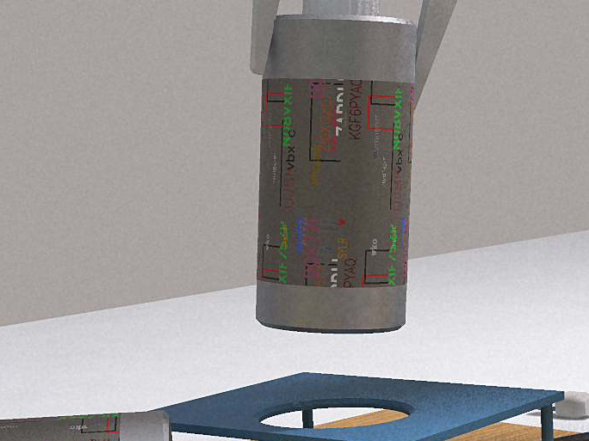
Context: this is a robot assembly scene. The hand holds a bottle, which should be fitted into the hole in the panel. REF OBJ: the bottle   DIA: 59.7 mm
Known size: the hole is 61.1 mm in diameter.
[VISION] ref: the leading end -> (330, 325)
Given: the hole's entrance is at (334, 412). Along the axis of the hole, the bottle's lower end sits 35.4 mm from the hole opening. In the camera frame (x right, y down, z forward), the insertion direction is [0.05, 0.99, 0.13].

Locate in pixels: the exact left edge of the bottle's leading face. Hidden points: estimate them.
(260, 323)
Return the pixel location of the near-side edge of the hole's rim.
(334, 426)
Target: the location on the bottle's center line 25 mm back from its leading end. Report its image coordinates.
(332, 262)
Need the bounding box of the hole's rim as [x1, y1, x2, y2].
[258, 398, 410, 427]
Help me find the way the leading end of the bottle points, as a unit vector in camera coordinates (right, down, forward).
[-0.03, 0.99, 0.12]
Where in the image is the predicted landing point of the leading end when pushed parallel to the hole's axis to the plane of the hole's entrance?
(334, 412)
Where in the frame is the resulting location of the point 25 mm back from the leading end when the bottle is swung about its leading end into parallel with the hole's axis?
(327, 262)
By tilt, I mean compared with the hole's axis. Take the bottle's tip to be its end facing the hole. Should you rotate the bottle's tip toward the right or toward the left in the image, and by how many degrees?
Toward the right, 4°
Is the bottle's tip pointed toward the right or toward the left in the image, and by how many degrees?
Toward the left, 4°
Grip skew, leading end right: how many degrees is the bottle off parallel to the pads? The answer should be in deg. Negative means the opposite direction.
11
